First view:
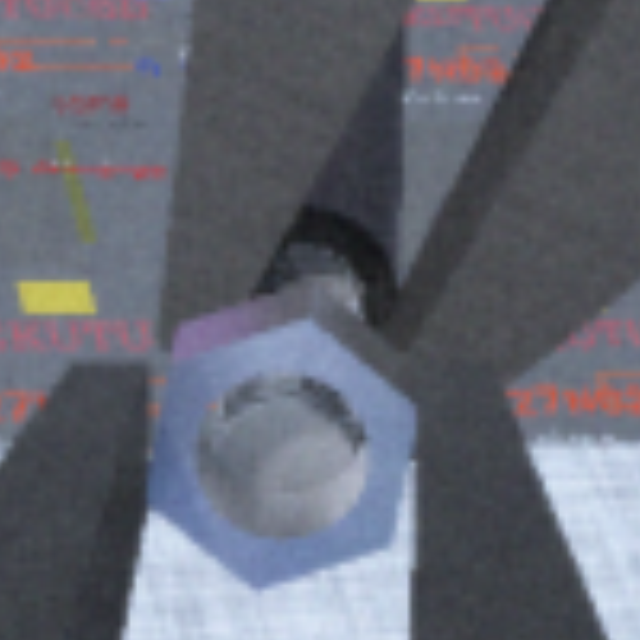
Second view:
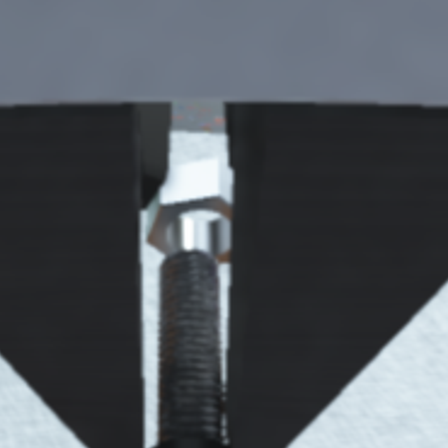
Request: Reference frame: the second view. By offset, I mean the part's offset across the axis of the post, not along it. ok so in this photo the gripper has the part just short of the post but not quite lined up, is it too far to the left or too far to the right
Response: too far to the right
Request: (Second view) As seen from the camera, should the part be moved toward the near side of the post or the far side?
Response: far
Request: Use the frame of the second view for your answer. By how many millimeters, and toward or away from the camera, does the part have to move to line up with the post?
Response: 3.7 mm away from the camera.
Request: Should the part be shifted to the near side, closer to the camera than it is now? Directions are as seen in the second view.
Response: No
